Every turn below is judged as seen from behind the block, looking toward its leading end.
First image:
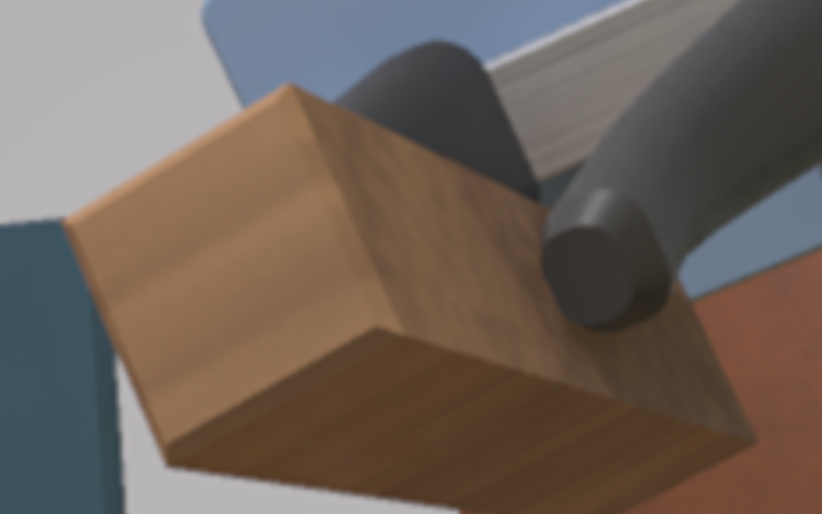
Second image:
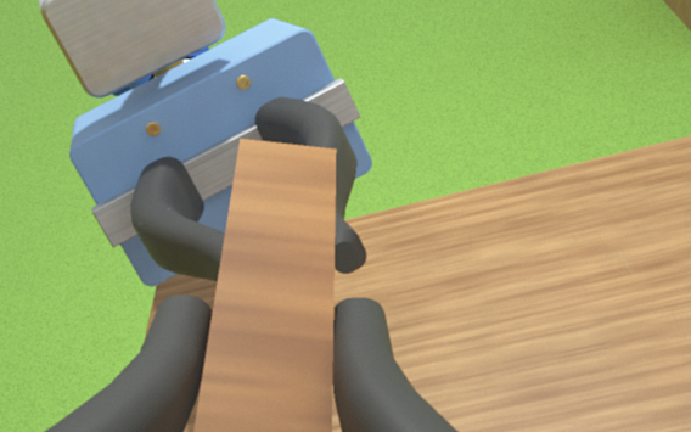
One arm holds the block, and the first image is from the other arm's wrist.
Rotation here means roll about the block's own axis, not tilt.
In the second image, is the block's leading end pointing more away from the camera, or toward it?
Away

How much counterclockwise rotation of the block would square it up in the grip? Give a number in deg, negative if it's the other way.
6
